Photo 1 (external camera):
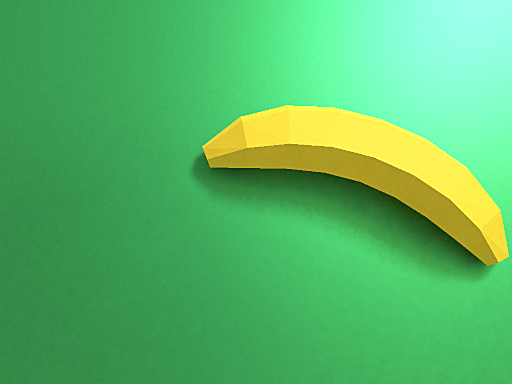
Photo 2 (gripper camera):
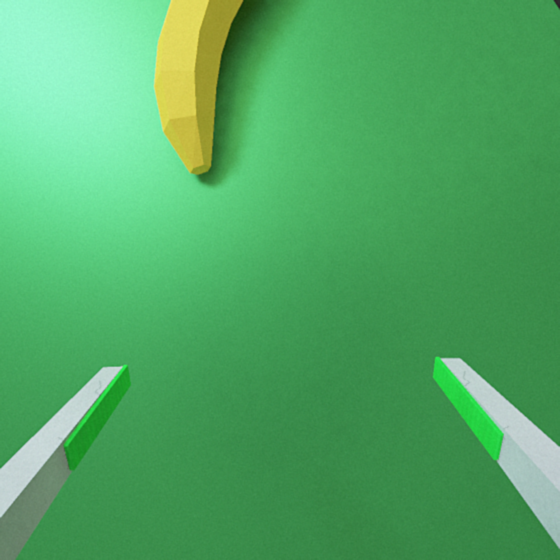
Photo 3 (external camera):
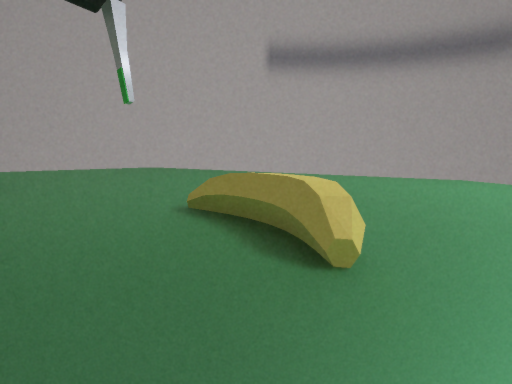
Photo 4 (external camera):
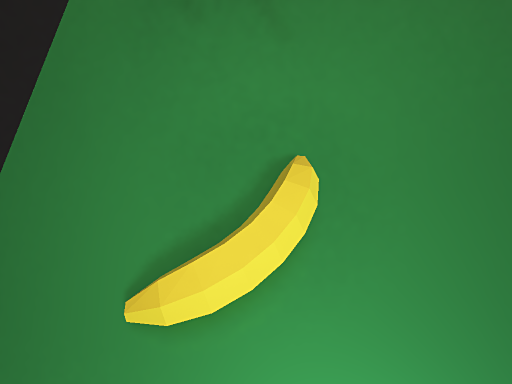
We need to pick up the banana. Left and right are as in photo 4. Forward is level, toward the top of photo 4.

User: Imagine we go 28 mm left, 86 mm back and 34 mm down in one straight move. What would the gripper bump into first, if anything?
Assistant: Nothing
